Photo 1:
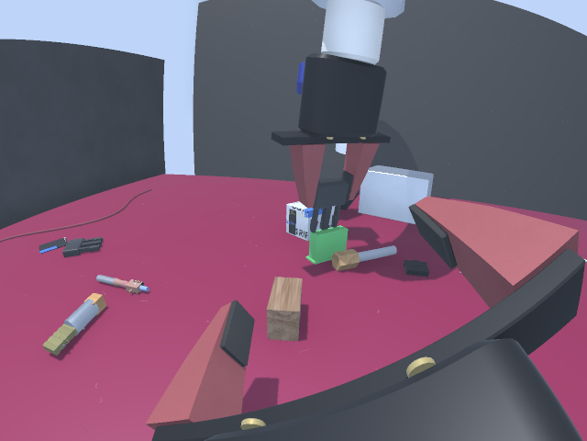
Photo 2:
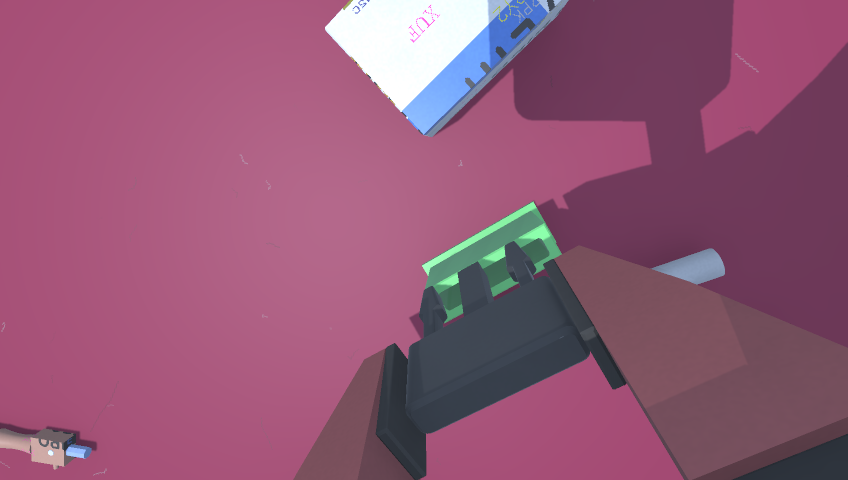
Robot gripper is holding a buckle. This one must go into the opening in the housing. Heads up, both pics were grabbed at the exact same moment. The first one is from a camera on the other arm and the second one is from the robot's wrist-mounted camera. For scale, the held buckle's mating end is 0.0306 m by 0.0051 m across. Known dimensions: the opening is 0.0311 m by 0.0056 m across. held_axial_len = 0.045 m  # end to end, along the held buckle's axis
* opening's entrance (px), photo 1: [329, 230]
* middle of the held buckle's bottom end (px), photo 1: [323, 228]
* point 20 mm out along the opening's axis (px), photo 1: [331, 209]
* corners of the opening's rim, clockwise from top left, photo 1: [314, 232], [340, 226], [344, 228], [317, 234]
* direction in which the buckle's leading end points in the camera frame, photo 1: [-0.10, 0.86, 0.50]
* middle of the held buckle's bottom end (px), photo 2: [472, 273]
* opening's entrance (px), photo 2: [493, 275]
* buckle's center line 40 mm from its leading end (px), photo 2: [492, 369]
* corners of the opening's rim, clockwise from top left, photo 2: [437, 294], [540, 236], [551, 255], [447, 311]
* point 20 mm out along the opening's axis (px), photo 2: [498, 298]
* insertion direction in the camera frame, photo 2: [0.08, -0.19, 0.98]
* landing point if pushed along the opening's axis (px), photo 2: [472, 272]
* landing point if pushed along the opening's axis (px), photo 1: [323, 229]
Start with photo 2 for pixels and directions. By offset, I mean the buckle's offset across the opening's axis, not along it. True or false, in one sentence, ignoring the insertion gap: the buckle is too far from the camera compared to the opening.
False, it is not too far from the camera.
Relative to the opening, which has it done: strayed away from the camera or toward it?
toward
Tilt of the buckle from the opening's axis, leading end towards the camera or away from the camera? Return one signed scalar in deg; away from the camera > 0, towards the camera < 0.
-12
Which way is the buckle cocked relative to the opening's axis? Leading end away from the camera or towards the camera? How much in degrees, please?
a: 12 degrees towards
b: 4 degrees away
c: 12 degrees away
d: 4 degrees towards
a
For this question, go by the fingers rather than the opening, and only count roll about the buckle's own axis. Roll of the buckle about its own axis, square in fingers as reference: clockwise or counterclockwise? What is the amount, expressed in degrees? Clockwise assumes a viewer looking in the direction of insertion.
0 degrees
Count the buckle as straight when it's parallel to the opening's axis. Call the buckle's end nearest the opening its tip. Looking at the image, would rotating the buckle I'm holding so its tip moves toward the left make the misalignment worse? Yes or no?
Yes
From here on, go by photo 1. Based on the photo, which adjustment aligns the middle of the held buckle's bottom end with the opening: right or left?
right
